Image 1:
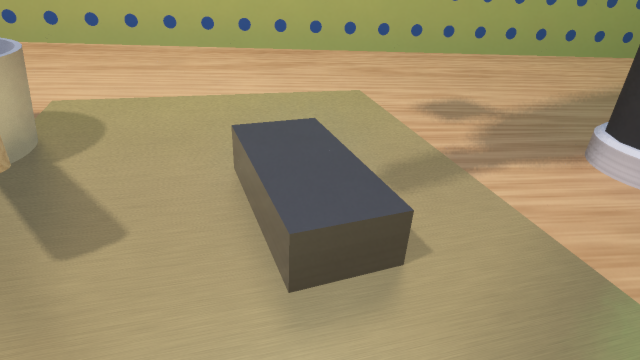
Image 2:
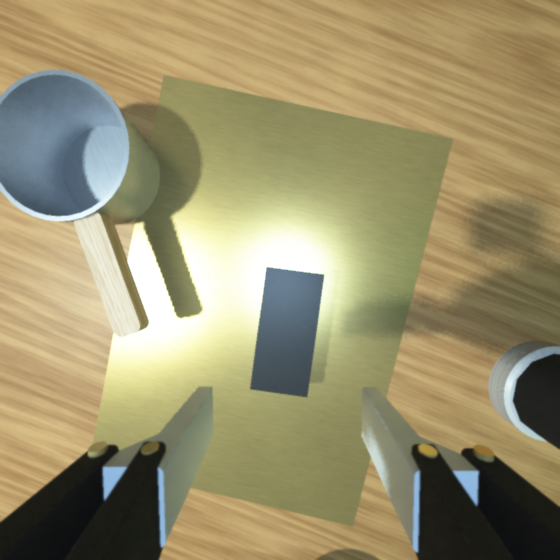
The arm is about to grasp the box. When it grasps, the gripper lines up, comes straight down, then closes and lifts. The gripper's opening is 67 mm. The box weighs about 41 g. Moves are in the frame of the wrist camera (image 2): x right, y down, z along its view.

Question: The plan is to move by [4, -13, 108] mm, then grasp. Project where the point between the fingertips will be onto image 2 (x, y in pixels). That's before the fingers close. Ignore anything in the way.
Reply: [287, 333]

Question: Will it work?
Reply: No.
